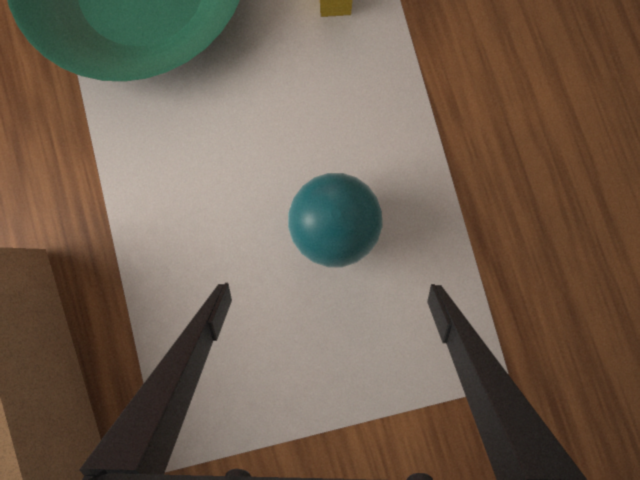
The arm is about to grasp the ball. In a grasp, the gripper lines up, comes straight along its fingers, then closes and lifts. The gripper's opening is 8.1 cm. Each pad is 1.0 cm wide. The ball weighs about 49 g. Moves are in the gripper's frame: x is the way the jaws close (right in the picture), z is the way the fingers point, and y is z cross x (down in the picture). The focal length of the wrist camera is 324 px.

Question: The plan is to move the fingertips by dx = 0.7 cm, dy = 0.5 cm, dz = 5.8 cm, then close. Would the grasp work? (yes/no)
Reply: yes

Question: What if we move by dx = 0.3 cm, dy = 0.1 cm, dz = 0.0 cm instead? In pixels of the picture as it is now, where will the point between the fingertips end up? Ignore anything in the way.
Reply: [335, 293]

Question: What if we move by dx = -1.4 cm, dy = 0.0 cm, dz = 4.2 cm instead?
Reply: [302, 238]

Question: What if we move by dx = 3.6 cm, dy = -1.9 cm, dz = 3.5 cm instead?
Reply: [405, 211]

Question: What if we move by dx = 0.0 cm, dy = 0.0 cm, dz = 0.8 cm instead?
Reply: [328, 279]

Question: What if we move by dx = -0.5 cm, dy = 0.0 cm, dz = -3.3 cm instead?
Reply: [314, 359]

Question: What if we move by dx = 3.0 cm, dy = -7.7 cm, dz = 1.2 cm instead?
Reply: [424, 80]

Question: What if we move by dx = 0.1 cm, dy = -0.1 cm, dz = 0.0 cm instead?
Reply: [332, 290]
